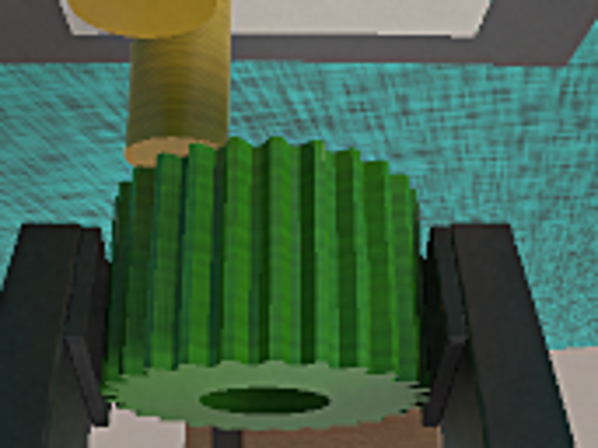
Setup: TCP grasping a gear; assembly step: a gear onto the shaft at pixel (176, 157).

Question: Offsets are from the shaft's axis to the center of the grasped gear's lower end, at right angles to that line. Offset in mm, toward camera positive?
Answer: 12.0 mm

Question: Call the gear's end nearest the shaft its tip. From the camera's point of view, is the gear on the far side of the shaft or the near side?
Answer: The near side

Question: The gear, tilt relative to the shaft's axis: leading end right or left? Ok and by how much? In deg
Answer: 0.8 degrees right

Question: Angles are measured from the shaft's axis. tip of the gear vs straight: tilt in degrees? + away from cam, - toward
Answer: +6.3°

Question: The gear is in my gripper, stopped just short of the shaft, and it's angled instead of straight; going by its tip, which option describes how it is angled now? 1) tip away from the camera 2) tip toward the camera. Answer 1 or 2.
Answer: 1
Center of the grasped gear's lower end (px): (266,210)
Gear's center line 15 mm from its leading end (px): (265,334)
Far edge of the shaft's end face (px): (178,175)
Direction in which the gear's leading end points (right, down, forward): [0.01, -0.90, 0.43]
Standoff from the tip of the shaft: 1.10 cm
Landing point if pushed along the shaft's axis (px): (266,123)
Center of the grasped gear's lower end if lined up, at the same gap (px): (174,237)
